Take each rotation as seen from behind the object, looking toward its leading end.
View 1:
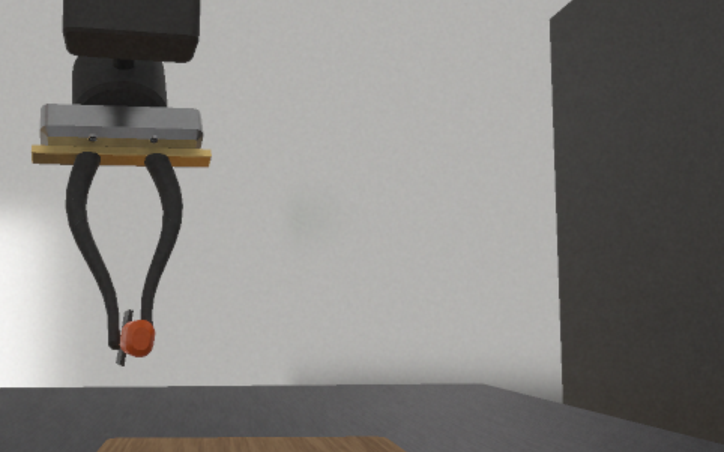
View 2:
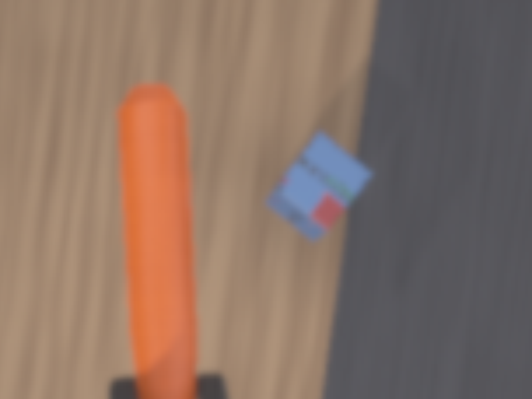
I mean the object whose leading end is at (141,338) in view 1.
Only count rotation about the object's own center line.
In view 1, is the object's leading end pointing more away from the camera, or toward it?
Toward
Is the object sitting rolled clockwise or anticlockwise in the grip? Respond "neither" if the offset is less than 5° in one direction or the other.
Anticlockwise
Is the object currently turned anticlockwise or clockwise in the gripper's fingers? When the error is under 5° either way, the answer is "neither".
Anticlockwise
